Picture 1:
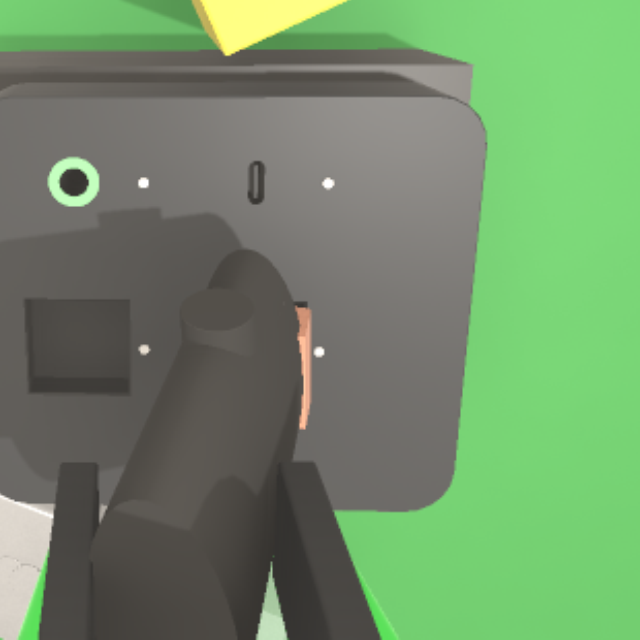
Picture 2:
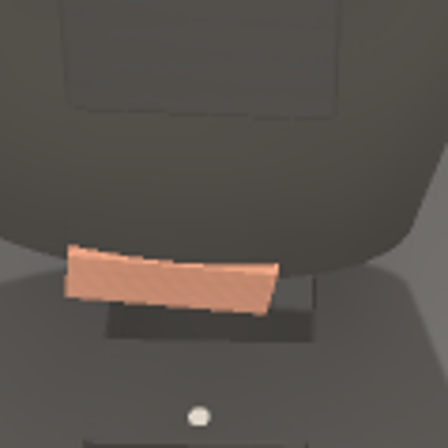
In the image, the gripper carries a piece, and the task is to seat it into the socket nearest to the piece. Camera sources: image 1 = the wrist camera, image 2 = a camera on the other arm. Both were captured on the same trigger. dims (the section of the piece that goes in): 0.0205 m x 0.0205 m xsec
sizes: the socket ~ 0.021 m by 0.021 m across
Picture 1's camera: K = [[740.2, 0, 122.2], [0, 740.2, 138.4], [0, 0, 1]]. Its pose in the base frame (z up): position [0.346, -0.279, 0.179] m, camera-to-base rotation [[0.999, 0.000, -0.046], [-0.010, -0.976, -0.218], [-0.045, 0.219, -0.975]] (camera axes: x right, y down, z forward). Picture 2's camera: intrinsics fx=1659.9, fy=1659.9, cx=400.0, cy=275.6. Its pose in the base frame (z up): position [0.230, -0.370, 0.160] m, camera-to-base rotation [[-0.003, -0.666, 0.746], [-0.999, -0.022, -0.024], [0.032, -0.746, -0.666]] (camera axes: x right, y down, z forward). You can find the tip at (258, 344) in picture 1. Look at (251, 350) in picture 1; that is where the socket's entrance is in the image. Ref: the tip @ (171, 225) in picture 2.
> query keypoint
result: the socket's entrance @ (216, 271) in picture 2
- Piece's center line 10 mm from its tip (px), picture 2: (180, 174)
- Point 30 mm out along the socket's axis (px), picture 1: (274, 440)
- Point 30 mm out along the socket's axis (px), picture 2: (203, 39)
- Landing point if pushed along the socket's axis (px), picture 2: (174, 268)

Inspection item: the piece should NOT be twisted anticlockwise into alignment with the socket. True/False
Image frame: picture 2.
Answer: True

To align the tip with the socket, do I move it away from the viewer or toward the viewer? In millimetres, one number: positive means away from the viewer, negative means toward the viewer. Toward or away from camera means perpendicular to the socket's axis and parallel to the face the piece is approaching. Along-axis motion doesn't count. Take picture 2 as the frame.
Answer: -1

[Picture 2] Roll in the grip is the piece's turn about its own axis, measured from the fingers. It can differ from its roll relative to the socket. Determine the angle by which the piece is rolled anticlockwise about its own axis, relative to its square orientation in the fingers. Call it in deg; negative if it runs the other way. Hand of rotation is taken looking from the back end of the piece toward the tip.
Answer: 5
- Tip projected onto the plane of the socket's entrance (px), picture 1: (254, 329)

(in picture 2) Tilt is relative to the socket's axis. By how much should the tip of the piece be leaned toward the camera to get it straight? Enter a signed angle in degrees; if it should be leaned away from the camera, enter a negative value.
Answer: 19°

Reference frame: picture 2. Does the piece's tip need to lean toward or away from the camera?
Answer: It needs to lean toward the camera.

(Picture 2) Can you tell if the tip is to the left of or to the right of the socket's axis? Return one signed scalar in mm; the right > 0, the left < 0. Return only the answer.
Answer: -5
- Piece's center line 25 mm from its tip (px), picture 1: (229, 436)
